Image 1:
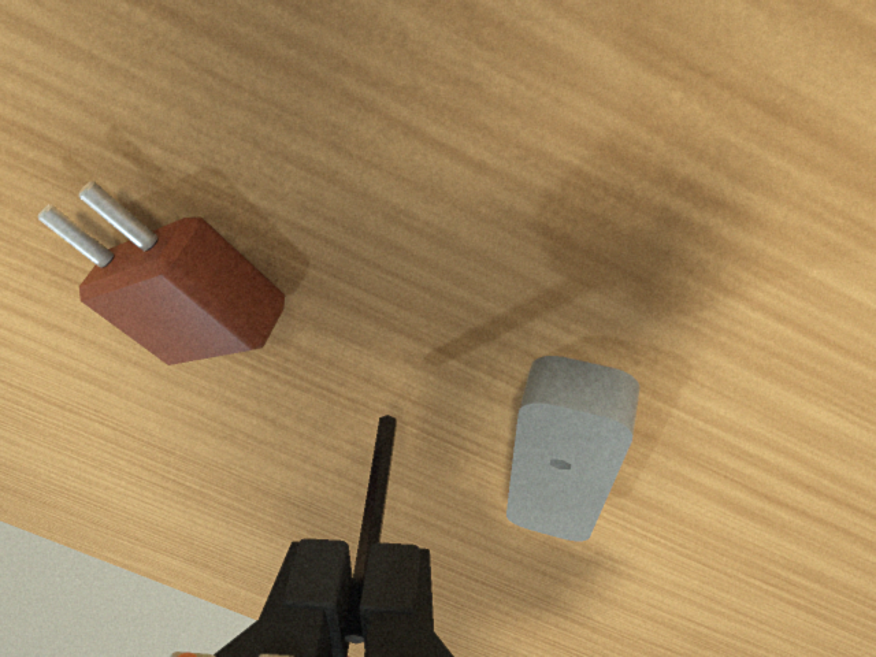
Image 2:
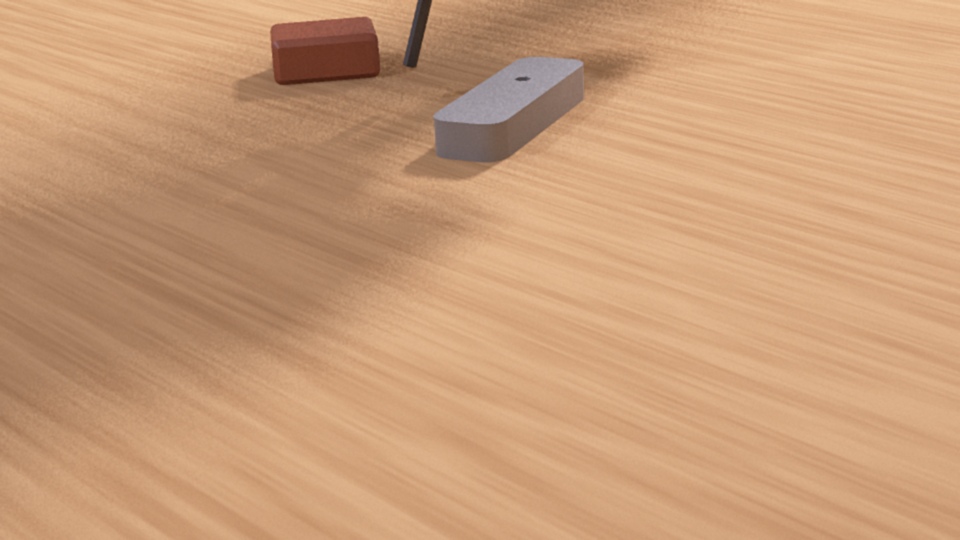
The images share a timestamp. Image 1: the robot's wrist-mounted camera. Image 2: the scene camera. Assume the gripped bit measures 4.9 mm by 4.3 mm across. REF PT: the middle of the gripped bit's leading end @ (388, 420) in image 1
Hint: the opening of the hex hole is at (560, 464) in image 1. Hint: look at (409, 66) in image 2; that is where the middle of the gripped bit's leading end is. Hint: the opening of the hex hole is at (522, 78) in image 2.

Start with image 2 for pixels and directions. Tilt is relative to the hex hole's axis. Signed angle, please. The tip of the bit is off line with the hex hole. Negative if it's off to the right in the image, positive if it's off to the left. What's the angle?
16.9°

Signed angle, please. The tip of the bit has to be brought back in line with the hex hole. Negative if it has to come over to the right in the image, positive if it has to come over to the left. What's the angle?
-16.9°

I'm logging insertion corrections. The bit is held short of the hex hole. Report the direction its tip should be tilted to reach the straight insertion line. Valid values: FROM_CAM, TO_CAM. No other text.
FROM_CAM

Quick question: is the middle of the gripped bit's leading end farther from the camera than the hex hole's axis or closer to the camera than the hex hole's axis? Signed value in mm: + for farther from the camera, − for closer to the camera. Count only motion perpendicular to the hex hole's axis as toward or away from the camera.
21

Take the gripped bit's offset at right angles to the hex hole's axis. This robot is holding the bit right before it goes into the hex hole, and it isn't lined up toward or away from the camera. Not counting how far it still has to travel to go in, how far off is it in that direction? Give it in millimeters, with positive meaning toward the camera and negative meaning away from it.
-21 mm

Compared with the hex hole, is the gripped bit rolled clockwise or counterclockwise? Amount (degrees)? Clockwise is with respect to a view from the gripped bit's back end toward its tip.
0.3° counterclockwise
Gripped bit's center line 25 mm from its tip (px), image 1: (374, 507)
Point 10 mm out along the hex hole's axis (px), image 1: (552, 503)
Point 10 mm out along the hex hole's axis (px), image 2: (521, 49)
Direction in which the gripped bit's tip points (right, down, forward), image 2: [-0.24, 0.93, 0.29]
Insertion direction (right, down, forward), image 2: [0.05, 0.92, 0.38]
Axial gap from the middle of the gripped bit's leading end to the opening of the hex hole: 1 mm
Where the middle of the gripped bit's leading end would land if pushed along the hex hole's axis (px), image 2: (409, 68)
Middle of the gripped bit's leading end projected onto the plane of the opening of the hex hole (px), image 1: (389, 417)

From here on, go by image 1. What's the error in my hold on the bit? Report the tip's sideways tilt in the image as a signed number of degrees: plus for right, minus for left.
-11.4°
